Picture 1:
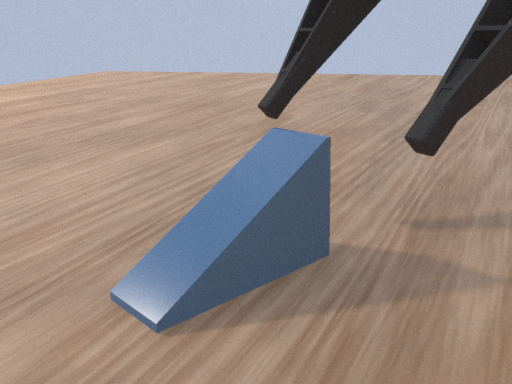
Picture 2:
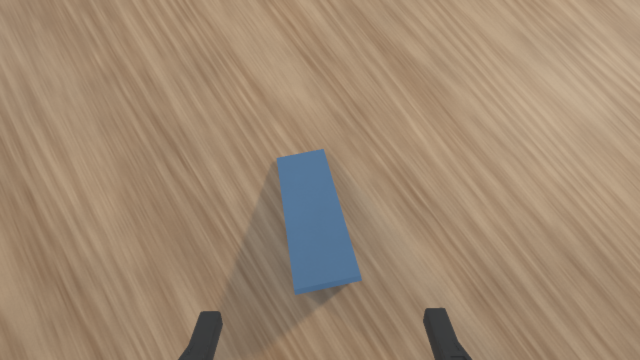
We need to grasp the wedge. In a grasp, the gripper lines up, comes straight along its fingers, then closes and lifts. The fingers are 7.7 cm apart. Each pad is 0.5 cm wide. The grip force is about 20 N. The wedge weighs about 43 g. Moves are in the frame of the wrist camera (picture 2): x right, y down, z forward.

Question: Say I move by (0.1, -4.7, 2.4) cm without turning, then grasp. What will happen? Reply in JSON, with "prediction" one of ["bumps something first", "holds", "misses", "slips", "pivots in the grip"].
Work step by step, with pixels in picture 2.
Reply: Open fingertips: (239, 192) and (410, 189)
Their height above the table: 3.5 cm
Way in: clear.
Between the pads: nothing. They close 0.9 cm to the side of it.
Answer: {"prediction": "misses"}

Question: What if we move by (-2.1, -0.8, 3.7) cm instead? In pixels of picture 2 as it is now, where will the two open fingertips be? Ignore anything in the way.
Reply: (200, 270) and (358, 267)

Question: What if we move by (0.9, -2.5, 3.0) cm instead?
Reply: (259, 238) and (423, 235)

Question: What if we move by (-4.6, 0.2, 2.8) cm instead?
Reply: (138, 297) and (305, 294)

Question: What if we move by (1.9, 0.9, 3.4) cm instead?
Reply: (281, 308) and (441, 305)
